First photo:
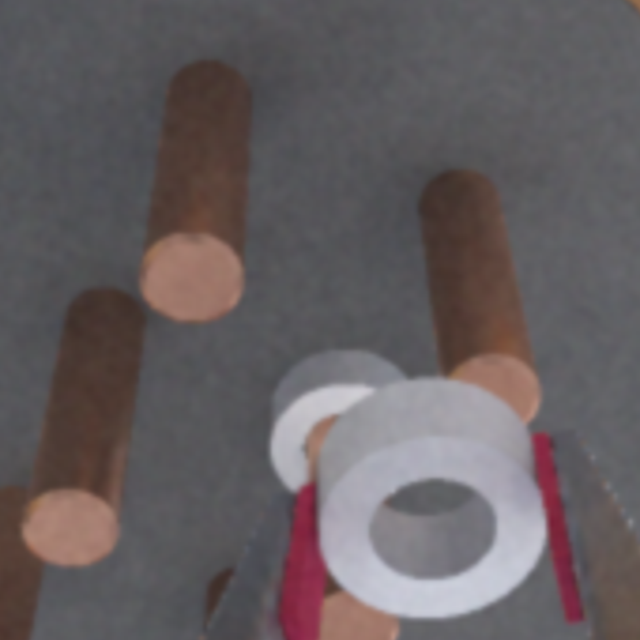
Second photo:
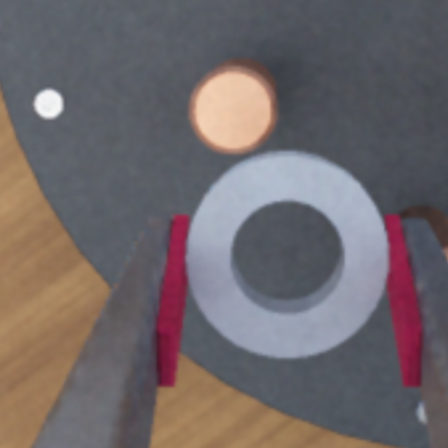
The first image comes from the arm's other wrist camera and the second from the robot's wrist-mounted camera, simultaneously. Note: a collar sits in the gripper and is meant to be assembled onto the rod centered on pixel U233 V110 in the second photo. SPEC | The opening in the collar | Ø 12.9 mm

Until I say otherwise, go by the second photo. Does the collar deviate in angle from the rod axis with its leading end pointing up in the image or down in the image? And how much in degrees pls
1.4° down

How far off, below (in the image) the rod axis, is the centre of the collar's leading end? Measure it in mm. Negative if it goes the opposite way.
14

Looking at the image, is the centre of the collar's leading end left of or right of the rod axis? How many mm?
7 mm right

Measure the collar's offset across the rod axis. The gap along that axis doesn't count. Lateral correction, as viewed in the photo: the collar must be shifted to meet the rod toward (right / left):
Left
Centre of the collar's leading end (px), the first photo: [426, 467]
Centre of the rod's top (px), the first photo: [492, 400]
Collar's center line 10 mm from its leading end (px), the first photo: [432, 526]
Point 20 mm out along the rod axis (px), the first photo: [508, 495]
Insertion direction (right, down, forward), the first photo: [-0.05, -0.53, 0.85]
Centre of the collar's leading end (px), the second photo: [286, 246]
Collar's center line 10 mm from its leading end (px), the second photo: [287, 256]
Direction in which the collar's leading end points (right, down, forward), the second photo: [0.00, -0.05, 1.00]
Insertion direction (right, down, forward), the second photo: [0.00, -0.07, 1.00]
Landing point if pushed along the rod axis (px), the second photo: [284, 214]
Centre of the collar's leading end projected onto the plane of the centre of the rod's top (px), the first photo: [410, 314]
